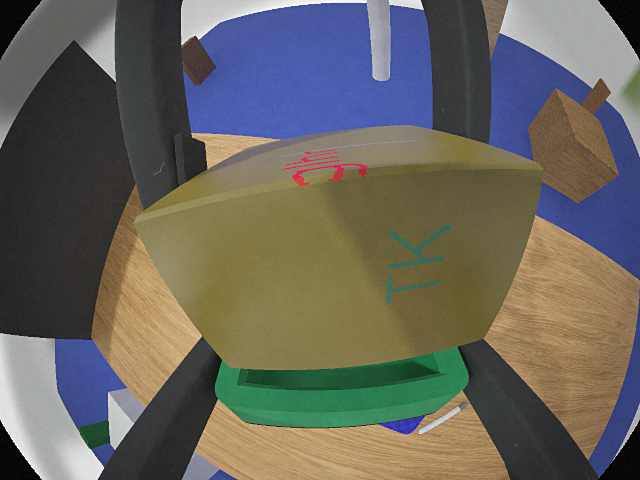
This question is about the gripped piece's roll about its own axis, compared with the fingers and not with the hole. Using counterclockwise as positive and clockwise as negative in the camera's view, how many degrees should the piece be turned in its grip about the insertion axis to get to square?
+14°

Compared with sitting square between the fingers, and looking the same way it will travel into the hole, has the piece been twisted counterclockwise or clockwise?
clockwise

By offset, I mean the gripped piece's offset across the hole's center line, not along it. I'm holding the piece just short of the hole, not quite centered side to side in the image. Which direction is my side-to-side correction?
Leftward.

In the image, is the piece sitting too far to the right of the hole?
Yes

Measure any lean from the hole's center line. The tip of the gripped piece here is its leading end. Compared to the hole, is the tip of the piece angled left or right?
Right.

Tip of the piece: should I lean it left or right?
Left.

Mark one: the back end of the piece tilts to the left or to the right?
left

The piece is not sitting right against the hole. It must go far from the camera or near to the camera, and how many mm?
Far from the camera, by 9.2 mm.

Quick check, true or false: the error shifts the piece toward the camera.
True
